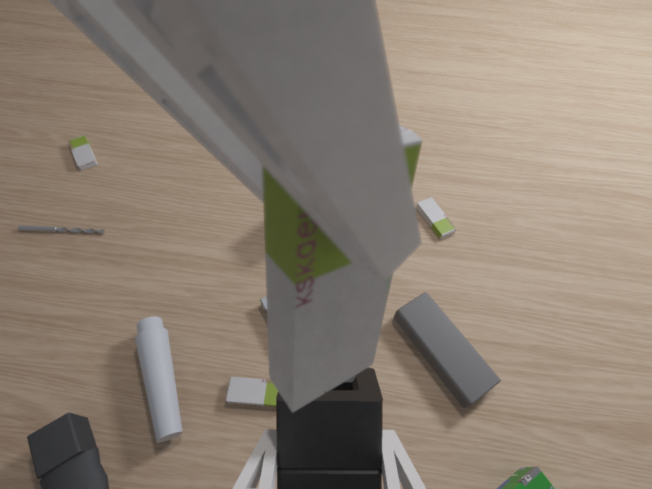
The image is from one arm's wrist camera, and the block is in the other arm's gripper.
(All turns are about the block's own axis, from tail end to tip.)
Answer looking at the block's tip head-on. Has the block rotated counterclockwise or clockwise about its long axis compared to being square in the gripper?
clockwise

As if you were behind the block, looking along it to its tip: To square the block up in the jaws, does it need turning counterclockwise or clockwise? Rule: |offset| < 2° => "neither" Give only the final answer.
clockwise

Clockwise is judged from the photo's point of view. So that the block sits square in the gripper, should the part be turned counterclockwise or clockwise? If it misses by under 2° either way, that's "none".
clockwise
